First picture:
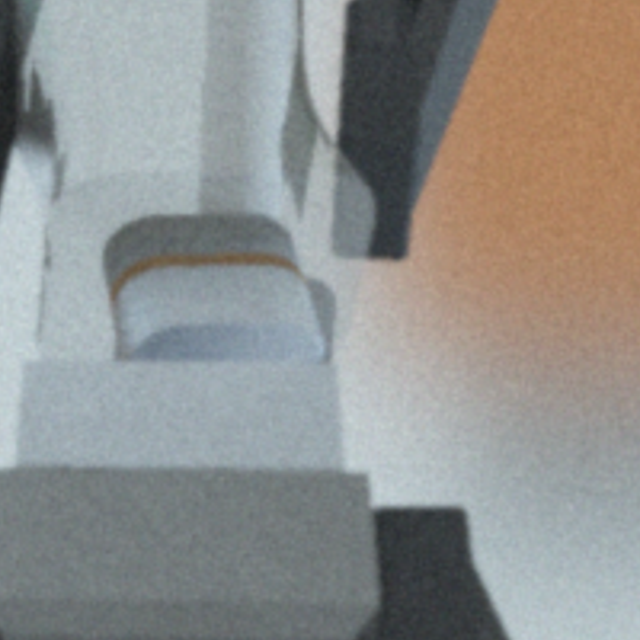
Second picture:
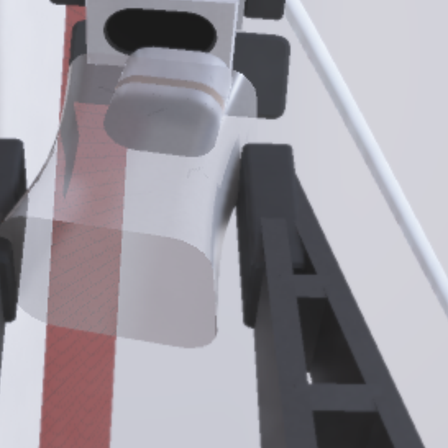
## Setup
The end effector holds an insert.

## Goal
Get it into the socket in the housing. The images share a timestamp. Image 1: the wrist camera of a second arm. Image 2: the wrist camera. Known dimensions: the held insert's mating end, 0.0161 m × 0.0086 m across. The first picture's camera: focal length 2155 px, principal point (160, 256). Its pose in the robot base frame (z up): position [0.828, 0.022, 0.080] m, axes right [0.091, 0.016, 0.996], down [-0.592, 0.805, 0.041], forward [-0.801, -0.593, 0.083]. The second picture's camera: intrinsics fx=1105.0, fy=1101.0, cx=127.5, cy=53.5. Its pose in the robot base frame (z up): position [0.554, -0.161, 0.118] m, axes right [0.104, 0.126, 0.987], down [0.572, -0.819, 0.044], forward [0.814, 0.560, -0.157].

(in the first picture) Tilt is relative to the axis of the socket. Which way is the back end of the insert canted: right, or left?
It's canted left.
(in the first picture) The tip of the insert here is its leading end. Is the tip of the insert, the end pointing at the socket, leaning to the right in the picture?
Yes
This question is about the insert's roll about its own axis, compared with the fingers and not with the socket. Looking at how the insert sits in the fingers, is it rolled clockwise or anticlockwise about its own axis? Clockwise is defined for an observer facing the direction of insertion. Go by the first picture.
anticlockwise
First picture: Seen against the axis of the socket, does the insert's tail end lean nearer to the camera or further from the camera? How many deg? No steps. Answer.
0°
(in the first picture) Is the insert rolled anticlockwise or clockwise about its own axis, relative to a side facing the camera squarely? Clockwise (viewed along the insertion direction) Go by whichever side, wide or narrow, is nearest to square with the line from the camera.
anticlockwise
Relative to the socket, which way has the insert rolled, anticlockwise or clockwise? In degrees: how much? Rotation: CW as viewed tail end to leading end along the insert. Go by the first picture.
6° anticlockwise
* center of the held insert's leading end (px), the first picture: (224, 362)
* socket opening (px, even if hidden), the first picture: (179, 431)
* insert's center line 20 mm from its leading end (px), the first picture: (184, 200)
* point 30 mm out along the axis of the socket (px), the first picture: (181, 179)
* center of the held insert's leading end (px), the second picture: (179, 70)
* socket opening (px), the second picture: (160, 34)
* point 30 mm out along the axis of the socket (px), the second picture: (142, 184)
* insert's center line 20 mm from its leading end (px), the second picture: (146, 169)
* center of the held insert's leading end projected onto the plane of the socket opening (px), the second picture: (182, 35)
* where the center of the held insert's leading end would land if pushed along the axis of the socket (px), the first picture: (225, 433)
